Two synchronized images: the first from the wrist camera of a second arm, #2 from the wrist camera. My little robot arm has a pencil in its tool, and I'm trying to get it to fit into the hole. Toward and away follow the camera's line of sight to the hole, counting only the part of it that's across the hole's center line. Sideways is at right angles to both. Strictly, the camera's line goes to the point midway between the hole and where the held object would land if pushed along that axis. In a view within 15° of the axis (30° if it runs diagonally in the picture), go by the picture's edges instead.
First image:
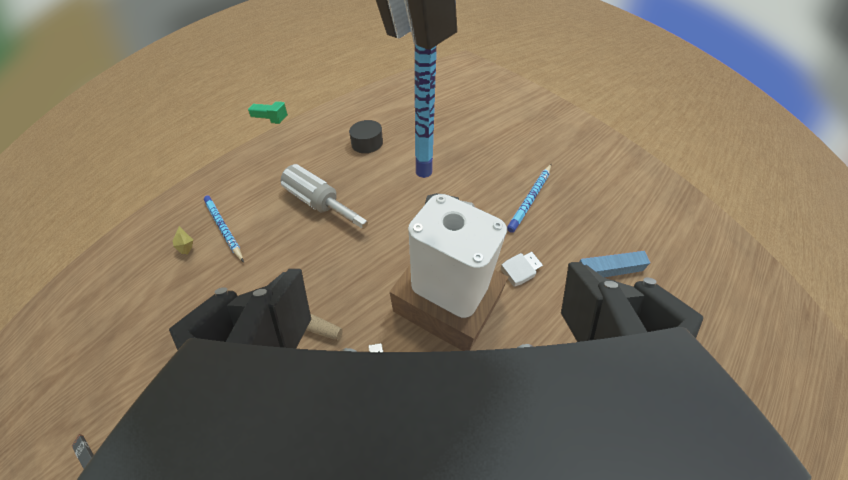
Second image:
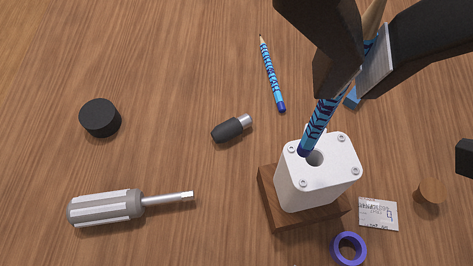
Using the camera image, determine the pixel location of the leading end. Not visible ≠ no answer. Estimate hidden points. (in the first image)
[423, 173]

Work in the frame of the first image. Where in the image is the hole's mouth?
[453, 220]

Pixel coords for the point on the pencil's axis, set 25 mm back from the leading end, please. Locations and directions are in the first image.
[424, 128]

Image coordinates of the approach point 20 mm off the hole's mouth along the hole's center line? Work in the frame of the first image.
[456, 193]

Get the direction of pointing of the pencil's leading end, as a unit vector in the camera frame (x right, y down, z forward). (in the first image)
[-0.02, 0.60, 0.80]

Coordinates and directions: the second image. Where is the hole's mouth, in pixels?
[314, 157]

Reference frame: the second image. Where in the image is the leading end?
[303, 151]

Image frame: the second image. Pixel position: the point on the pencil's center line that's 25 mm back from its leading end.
[314, 130]

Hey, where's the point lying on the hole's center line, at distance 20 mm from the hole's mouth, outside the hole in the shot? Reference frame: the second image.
[322, 144]

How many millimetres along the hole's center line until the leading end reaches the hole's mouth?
29.0 mm

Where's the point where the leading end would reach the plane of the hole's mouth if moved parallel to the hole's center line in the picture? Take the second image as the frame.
[294, 170]

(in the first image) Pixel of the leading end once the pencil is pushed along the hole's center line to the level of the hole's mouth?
[423, 215]

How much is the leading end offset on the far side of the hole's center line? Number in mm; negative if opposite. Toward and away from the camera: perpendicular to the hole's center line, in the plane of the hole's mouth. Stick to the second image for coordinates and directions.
-14.0

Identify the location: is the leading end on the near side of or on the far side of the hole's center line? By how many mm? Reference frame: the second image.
Near side, 14.0 mm
